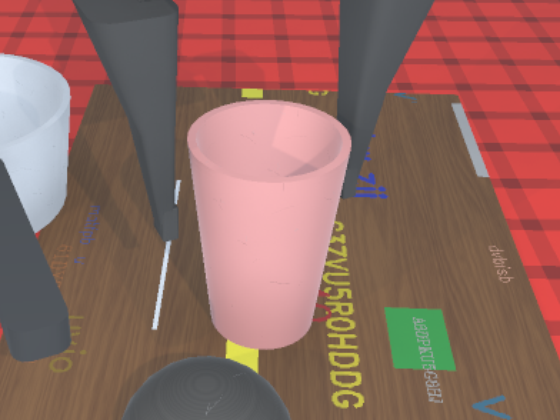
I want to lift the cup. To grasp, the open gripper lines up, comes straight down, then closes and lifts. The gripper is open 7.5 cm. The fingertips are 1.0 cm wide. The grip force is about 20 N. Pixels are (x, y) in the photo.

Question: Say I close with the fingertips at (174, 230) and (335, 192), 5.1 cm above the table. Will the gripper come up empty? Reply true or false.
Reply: false
